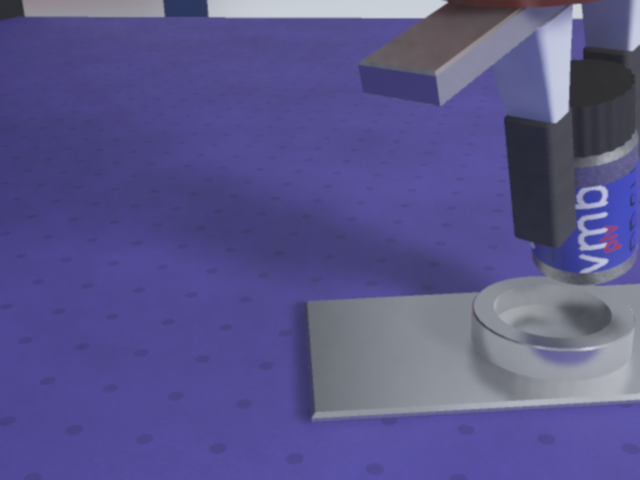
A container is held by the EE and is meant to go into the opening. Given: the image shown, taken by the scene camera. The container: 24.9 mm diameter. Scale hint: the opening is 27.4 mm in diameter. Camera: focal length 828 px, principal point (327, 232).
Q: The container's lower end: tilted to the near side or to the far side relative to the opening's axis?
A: far side

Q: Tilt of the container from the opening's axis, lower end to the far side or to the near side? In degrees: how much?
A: far side, 14°

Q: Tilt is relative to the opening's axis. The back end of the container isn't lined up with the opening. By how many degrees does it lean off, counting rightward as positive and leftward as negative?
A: -6°

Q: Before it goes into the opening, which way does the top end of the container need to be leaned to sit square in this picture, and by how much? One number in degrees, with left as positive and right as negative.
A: -6°

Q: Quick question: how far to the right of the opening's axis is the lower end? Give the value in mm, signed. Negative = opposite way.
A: +6.3

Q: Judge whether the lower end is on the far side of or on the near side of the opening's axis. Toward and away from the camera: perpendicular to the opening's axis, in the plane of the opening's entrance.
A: far side

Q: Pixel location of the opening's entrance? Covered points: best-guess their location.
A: (551, 309)

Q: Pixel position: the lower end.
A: (583, 259)

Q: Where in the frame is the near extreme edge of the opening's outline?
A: (548, 336)

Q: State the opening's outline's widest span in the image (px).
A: 118 px

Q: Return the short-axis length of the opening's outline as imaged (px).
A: 52 px

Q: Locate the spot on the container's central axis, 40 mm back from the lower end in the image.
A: (578, 115)

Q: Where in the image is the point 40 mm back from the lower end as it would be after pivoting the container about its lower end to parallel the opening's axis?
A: (599, 100)

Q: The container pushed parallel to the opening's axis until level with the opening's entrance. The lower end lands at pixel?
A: (581, 286)
